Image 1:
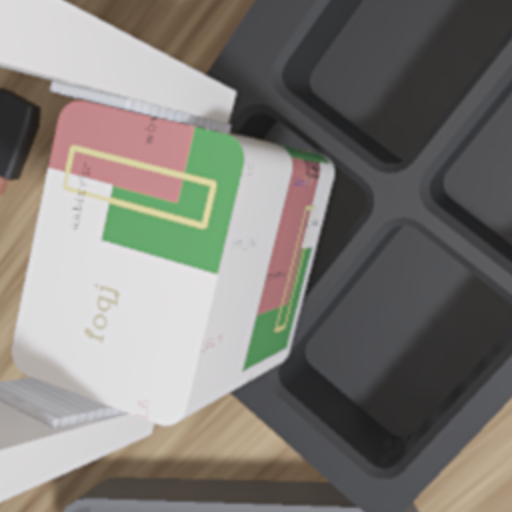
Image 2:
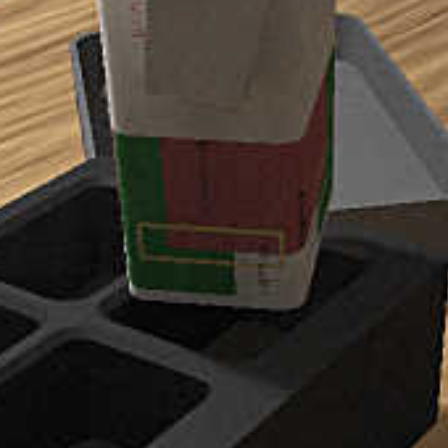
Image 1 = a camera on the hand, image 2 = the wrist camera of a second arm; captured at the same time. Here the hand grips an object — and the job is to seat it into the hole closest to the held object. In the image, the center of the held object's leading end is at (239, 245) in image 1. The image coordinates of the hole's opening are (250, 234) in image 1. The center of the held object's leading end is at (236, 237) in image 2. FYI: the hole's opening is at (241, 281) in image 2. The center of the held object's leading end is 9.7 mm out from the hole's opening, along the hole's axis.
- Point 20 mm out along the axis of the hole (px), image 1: (221, 243)
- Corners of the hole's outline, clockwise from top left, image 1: (254, 104), (374, 198), (246, 359), (140, 267)
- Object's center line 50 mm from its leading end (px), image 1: (153, 257)
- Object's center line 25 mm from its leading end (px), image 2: (231, 128)
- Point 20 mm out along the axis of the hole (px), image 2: (238, 195)
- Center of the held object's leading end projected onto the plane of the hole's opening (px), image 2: (238, 278)
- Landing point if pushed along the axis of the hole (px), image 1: (252, 241)
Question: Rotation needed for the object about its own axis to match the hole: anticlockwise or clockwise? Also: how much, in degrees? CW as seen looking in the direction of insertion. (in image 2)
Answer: Clockwise, 24°
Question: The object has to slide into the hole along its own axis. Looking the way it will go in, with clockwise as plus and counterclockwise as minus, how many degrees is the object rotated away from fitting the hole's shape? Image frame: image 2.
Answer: -24°
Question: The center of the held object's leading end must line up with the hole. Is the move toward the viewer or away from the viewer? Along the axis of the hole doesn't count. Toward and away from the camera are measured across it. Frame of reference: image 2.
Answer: Toward
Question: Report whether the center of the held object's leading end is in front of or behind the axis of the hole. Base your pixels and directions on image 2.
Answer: Behind
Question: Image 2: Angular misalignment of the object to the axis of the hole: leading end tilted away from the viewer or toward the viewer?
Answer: Away
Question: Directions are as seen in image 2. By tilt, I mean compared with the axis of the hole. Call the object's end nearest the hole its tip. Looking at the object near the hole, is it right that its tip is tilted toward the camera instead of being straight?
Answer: No
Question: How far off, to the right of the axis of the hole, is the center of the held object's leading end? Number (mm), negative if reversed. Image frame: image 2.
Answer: -0.7
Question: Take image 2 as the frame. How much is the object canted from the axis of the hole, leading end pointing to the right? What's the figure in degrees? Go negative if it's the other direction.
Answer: 1
